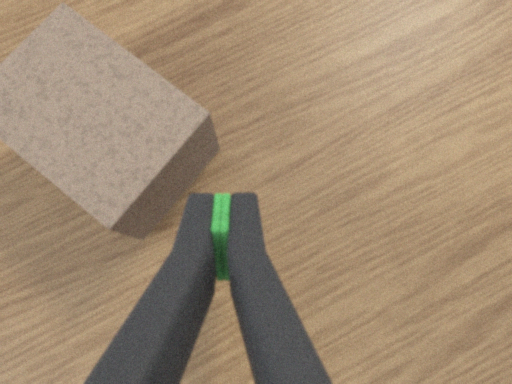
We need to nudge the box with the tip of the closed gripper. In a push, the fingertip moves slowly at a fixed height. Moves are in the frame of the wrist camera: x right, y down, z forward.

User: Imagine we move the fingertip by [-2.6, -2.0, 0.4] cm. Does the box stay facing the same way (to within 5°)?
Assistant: Yes

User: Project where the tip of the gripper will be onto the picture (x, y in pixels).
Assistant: [149, 161]

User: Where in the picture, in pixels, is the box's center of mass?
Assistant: [105, 129]
